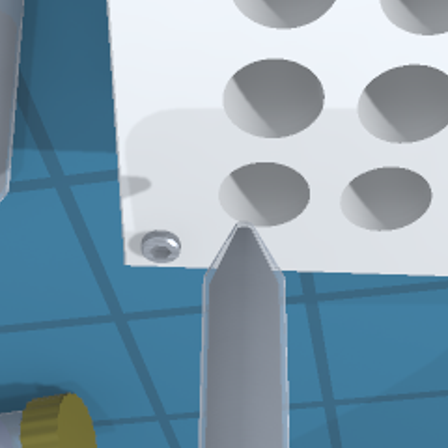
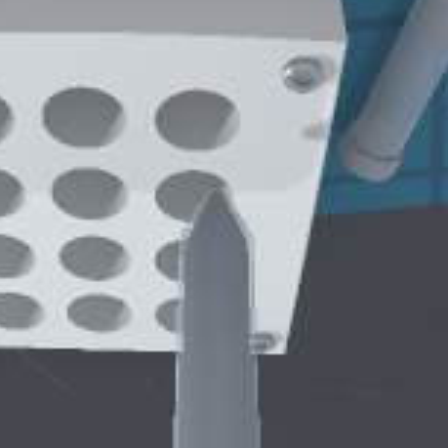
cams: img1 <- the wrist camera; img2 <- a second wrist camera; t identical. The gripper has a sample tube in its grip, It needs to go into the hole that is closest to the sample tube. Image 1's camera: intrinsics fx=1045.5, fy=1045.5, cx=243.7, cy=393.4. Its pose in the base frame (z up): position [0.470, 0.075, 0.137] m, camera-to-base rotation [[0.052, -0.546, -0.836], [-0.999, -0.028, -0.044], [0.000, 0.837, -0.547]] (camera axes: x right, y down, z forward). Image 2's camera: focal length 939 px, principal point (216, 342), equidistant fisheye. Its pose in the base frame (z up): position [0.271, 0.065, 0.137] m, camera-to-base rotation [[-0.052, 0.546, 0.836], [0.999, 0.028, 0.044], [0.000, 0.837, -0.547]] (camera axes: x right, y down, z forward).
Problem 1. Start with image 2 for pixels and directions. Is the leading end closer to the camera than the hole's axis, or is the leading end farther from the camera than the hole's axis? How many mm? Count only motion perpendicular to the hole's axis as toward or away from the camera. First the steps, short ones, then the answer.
Image 2: leading end at (216, 193), hole at (197, 121)
Image 1: leading end at (244, 227), hole at (264, 195)
Let g be the gap along the axis, d the offset away from image 2's camera, and s the offset to the right in image 2
s ≈ 2.8 mm
In image 2 it looks 10.2 mm out along the axis: 0.69 g + 0.73 d - 0.01 s = 10.2
In image 1 it looks 3.9 mm out along the axis: 0.72 g - 0.69 d - 0.03 s = 3.9
Solving: g = 9.9 mm, d = 4.6 mm
Final answer: 4.6 mm farther
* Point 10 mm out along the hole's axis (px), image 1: (265, 251)
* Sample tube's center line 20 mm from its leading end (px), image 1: (244, 355)
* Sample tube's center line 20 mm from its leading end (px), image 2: (216, 307)
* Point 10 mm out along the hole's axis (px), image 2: (196, 170)
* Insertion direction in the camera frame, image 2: [0.00, -0.84, 0.55]
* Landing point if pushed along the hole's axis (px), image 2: (216, 143)
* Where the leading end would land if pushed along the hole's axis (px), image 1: (244, 170)
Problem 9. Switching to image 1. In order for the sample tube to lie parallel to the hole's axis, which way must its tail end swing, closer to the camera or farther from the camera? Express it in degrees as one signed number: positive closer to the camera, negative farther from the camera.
0
